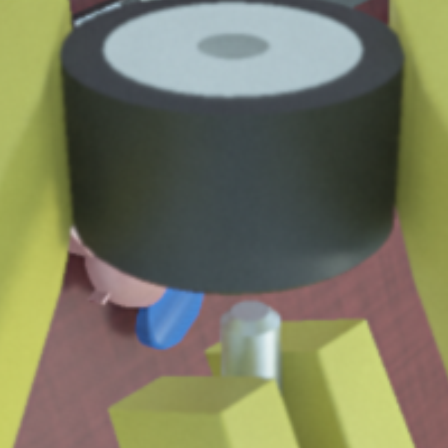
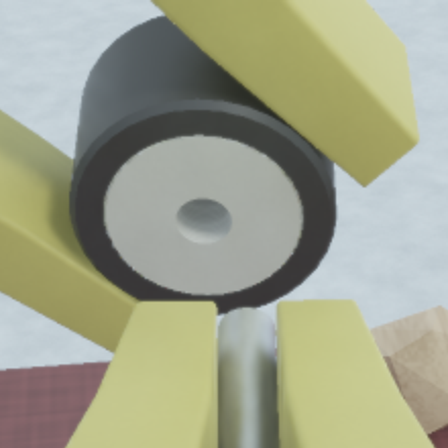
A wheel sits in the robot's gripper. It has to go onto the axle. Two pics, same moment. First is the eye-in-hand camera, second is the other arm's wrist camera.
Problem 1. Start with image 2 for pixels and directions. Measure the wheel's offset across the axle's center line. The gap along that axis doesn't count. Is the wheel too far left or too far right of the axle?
left

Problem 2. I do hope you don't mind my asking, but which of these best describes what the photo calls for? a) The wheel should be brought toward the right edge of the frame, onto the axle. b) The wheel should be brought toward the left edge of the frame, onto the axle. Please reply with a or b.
a

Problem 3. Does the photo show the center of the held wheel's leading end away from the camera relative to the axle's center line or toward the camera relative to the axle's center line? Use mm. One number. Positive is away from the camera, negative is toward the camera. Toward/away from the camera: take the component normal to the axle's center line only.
-3

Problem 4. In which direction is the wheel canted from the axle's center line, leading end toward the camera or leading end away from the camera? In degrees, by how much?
Away, 1°
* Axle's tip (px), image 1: (250, 311)
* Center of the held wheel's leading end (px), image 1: (234, 216)
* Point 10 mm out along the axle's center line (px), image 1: (248, 234)
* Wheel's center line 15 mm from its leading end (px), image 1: (233, 83)
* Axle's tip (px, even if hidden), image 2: (246, 322)
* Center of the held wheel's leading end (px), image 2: (203, 221)
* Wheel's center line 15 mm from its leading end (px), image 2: (205, 146)
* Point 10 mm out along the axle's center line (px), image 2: (245, 266)
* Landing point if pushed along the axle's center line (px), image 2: (202, 305)
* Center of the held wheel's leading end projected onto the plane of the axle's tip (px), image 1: (237, 338)
